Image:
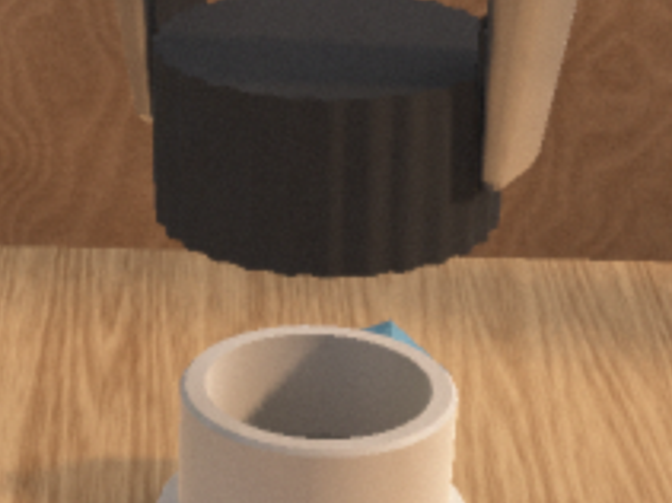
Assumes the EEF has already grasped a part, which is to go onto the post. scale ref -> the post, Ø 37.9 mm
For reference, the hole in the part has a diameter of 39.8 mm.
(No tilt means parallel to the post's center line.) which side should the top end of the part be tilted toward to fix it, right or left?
right

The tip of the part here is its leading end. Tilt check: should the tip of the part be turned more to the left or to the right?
left

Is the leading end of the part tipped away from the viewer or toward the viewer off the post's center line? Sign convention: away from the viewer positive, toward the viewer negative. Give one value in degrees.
-1

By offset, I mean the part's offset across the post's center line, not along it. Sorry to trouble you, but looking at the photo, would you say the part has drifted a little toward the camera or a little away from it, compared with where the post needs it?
away

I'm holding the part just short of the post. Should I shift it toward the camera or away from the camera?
I should shift it toward the camera.

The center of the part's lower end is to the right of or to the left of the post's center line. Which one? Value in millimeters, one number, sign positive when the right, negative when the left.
0.0
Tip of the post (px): [319, 384]
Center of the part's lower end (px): [327, 209]
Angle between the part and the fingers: 0°
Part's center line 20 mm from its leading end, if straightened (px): [334, 65]
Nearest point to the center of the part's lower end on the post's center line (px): [326, 219]
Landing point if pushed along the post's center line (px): [319, 373]
